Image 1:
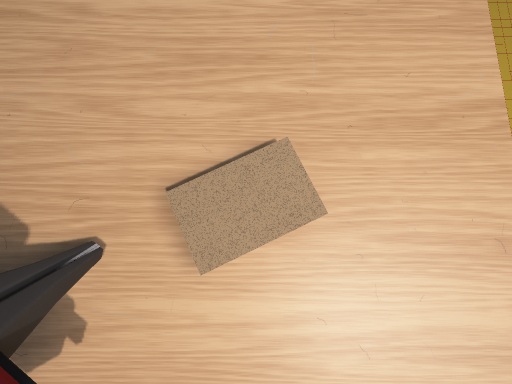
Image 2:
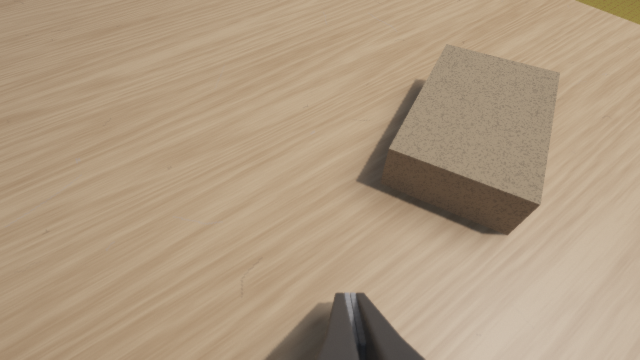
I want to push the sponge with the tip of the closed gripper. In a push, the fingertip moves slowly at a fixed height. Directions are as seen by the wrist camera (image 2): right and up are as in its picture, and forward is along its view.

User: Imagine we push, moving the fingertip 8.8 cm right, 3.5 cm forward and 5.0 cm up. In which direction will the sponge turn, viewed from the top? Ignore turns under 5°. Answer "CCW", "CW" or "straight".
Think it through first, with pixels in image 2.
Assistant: The push goes from (349, 305) to (520, 175).
In image 2, it goes mostly right.
The center of mass is at (472, 126). Projected to the push's height, it's at (469, 131).
The push's line passes below the center of mass.
Pushing right, below the center of mass, turns it counterclockwise.
Answer: CCW
